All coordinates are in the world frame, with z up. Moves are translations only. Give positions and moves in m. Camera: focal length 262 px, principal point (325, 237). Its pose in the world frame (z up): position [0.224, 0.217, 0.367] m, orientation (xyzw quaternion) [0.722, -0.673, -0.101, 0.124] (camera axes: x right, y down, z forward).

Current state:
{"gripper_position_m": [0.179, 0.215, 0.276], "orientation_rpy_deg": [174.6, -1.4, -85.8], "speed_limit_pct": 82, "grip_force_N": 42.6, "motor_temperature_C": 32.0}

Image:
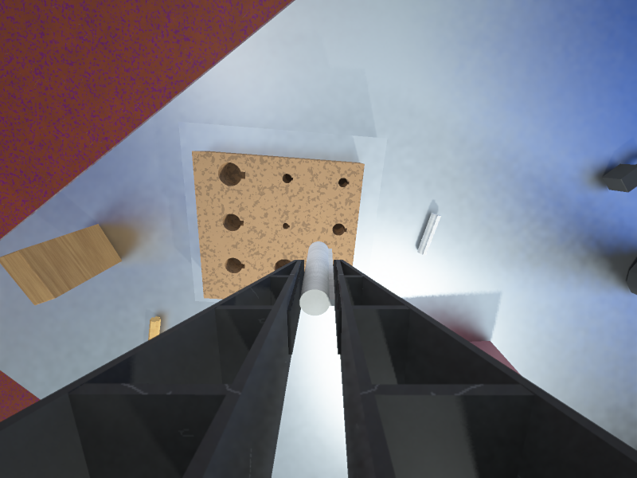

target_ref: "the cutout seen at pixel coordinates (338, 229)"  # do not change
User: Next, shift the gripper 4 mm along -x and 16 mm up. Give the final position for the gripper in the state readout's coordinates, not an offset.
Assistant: [0.175, 0.215, 0.292]
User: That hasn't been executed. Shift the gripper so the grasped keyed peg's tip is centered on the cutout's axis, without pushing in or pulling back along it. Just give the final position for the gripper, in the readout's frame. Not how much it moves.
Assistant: [0.165, 0.198, 0.276]
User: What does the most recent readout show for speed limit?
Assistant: 82%
